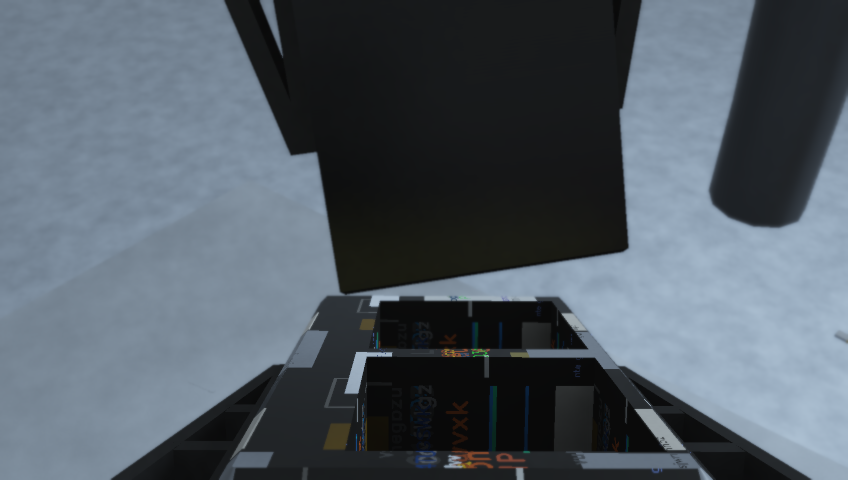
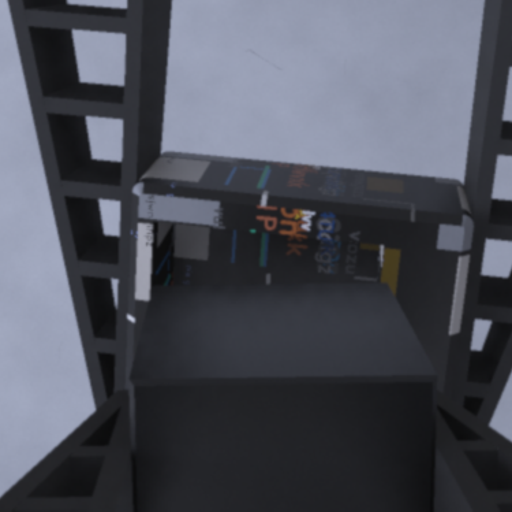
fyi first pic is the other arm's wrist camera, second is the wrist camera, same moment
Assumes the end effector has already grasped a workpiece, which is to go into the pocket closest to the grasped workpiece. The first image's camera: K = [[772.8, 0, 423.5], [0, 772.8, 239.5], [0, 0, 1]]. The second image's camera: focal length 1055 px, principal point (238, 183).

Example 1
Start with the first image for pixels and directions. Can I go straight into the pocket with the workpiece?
Not yet. Swing the workpiece's back end 7 degrees to the right and 7 degrees away from the viewer, pivoting on its leading end. Twist it 5 degrees clockwise, as seen from its back end. Shift the workpiece 5.2 mm to the right and 3.3 mm away from the viewer. Then push it straight in.
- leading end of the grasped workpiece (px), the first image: (465, 240)
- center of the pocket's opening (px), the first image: (491, 396)
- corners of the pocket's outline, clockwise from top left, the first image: (366, 356), (595, 357), (667, 451), (344, 450)
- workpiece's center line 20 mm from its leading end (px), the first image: (451, 127)
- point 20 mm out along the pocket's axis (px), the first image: (493, 290)
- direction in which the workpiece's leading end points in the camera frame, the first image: [0.13, 0.96, 0.24]
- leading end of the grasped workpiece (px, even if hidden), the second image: (270, 394)
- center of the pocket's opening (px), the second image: (259, 340)
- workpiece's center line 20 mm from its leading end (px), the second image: (275, 437)
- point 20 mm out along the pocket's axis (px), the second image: (247, 381)
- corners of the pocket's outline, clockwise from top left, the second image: (152, 221), (384, 245), (361, 455), (143, 428)
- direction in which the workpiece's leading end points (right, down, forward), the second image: [-0.01, -0.18, 0.98]
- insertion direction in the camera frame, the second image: [0.13, -0.27, 0.95]
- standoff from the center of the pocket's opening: 29.7 mm
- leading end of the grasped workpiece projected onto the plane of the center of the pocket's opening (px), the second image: (284, 331)
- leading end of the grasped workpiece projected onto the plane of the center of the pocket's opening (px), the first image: (463, 401)
